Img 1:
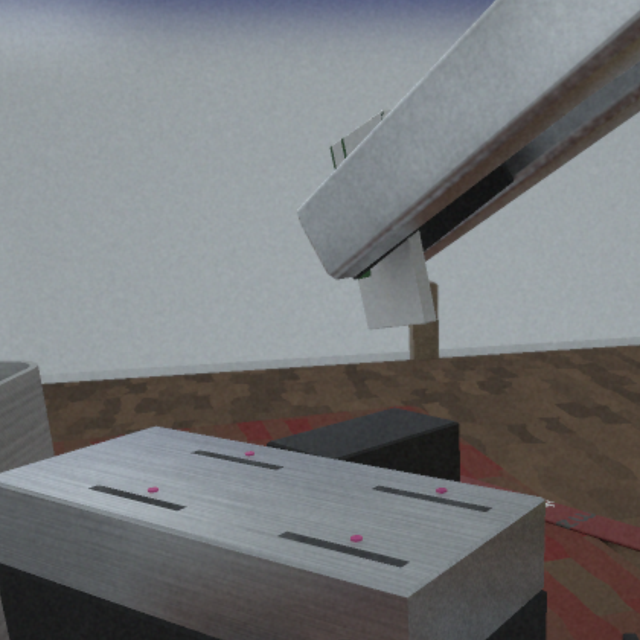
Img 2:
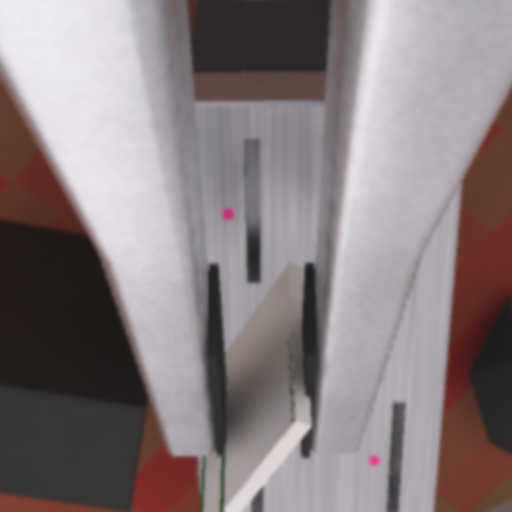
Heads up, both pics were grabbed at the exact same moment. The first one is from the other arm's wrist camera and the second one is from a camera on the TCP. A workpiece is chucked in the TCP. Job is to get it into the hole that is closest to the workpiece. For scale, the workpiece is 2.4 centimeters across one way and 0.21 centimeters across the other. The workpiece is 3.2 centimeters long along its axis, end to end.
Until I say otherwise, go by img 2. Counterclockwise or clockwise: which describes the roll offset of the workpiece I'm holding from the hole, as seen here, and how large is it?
Clockwise, 30°.
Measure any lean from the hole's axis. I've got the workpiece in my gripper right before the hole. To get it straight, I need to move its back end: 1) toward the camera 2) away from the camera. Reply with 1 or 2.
1
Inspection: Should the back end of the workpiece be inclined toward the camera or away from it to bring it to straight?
The back end should be inclined 12° toward the camera.
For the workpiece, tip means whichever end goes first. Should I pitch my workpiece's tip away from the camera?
Yes.
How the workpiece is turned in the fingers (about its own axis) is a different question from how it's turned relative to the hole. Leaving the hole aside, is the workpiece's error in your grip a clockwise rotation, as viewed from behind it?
Yes
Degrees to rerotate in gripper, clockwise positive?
-30°
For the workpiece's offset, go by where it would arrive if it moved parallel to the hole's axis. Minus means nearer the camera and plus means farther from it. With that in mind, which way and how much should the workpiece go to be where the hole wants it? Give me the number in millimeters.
-5 mm
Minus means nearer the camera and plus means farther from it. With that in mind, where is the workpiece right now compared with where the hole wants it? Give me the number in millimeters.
+5 mm
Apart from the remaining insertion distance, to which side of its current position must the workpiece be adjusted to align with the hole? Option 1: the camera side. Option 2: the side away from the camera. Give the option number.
1
